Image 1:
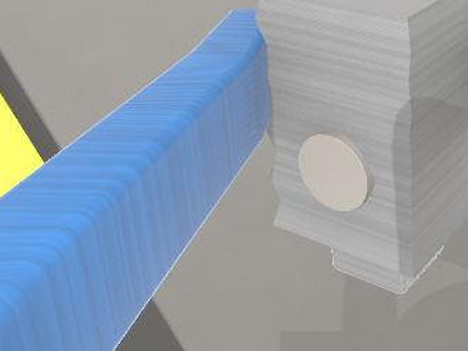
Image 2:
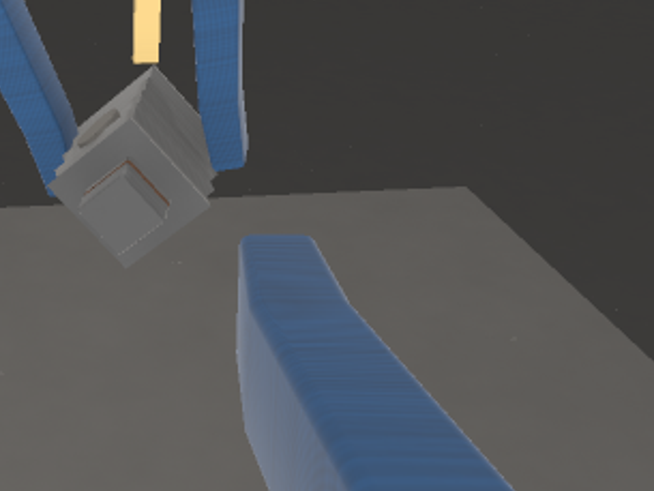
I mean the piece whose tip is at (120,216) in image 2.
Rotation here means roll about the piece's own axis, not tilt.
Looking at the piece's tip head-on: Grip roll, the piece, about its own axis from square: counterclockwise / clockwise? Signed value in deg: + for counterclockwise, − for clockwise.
29
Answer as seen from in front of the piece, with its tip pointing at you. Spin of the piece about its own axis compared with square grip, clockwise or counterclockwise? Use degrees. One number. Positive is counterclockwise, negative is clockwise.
29
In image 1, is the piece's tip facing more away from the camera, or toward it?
away
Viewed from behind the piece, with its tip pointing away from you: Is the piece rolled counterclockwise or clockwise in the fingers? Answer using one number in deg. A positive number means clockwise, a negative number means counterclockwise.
29
